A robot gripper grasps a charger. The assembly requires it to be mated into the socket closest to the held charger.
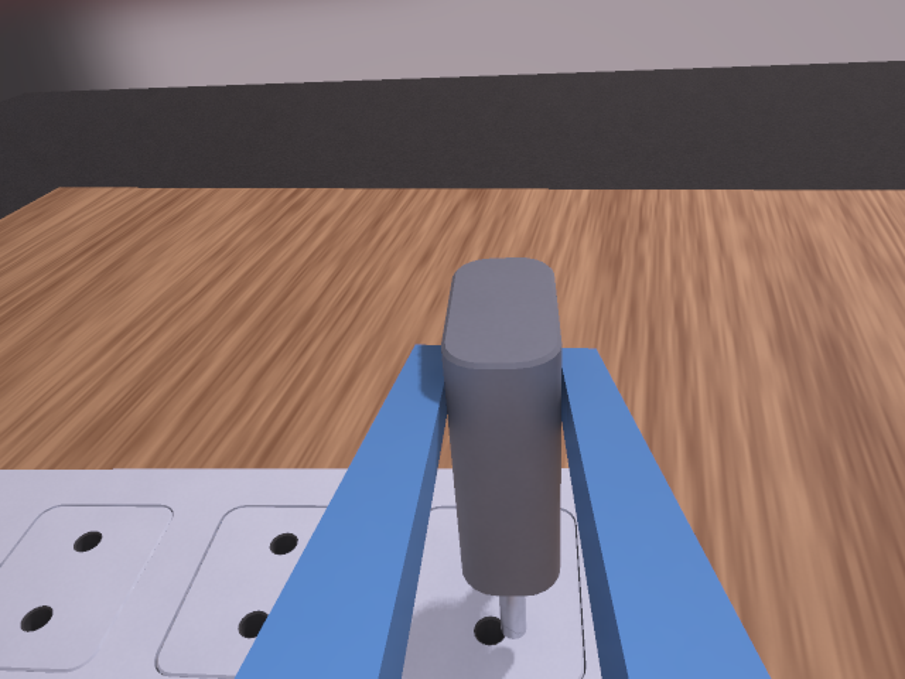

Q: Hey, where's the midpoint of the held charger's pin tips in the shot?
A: (513, 585)
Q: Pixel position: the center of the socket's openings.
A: (492, 585)
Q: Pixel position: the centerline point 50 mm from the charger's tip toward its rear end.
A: (503, 353)
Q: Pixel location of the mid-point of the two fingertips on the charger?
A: (504, 362)
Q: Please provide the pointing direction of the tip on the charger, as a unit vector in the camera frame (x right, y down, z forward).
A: [0.07, 0.86, 0.51]
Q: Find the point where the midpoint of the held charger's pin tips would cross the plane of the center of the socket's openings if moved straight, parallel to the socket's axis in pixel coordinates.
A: (514, 594)
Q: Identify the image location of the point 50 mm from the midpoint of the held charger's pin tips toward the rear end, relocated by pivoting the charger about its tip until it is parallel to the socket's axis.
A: (498, 360)
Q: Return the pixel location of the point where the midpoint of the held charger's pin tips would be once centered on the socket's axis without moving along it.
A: (491, 576)
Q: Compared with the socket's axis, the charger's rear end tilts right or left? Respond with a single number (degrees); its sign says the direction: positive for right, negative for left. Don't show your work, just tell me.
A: 1
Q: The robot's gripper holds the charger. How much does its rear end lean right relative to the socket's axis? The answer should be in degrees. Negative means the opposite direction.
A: 1
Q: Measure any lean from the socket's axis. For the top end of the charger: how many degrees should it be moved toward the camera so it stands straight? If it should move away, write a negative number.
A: +2°
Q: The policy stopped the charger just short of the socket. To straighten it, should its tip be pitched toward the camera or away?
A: Its tip should be pitched away from the camera.
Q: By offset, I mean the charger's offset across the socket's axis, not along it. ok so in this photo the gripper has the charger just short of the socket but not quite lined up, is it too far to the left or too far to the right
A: too far to the right
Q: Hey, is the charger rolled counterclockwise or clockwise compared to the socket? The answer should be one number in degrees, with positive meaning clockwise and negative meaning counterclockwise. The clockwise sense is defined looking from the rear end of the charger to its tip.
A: -1
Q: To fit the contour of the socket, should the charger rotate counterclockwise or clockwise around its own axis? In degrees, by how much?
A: clockwise, 1 degree
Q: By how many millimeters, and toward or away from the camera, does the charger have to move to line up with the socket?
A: 2.2 mm away from the camera.
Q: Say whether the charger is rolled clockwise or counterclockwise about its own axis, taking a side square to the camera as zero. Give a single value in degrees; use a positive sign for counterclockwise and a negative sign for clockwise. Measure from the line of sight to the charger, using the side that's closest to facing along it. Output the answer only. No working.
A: -2
